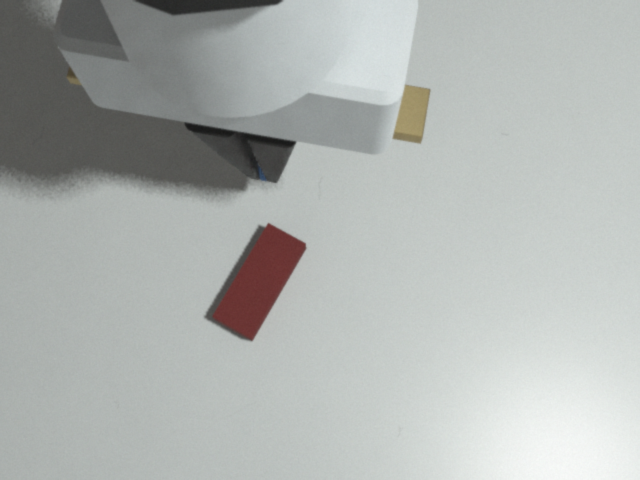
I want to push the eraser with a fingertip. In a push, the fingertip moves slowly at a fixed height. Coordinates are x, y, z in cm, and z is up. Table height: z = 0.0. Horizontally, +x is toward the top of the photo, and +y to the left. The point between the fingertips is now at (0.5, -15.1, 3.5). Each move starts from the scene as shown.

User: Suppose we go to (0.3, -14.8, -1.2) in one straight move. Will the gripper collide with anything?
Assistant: Yes

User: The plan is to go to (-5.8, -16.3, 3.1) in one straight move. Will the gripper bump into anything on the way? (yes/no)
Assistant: no

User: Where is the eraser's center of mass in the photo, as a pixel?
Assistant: (260, 281)

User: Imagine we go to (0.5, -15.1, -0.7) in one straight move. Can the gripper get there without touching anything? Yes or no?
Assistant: No

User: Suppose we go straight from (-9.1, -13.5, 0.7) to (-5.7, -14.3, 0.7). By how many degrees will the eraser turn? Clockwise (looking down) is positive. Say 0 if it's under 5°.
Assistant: 0

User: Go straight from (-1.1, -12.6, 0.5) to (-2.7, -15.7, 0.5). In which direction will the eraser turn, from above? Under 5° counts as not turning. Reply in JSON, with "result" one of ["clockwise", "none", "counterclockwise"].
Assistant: {"result": "clockwise"}

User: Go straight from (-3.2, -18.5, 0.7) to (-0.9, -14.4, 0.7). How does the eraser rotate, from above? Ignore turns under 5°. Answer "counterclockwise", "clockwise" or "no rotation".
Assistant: counterclockwise

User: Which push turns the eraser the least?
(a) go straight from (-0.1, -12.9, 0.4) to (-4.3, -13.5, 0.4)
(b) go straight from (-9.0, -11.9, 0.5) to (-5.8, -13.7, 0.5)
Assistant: (b)

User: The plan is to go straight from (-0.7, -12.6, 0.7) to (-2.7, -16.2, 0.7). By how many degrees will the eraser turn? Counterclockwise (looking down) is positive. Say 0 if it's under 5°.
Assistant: -42

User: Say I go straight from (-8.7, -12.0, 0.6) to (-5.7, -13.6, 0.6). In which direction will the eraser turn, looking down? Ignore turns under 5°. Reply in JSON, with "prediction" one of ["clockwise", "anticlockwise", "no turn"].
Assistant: {"prediction": "no turn"}

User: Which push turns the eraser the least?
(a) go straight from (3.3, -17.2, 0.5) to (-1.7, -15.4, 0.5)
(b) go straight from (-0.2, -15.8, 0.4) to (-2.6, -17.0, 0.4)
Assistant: (a)
